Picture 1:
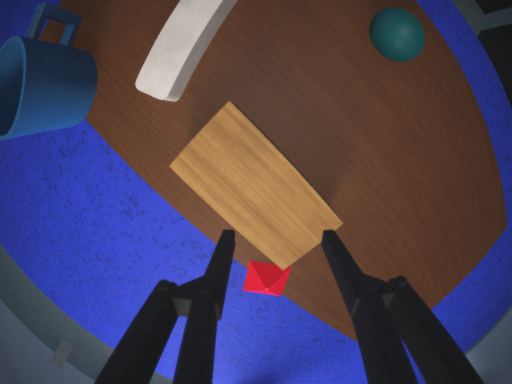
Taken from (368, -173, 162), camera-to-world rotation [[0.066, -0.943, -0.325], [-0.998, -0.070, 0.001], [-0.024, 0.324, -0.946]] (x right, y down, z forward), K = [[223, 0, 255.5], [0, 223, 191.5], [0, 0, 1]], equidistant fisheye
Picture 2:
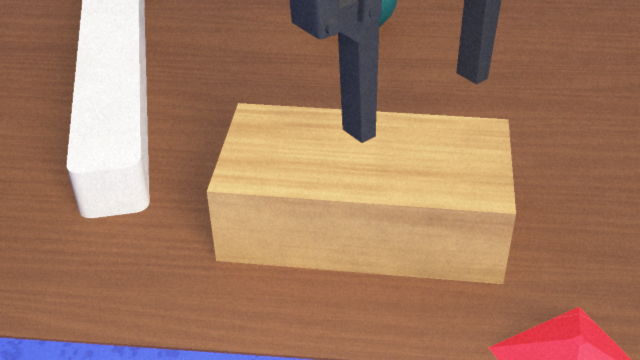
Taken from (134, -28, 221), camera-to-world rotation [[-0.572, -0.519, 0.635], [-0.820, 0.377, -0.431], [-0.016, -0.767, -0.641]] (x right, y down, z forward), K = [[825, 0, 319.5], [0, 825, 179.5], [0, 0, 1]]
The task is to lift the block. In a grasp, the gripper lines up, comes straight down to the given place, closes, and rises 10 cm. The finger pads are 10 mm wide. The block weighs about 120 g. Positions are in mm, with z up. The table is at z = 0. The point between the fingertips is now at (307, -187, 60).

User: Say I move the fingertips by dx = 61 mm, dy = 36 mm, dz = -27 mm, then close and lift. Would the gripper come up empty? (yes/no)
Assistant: yes

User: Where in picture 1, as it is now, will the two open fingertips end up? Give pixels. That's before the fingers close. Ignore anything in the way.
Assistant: (183, 117) and (263, 115)

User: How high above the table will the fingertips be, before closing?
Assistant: 33 mm
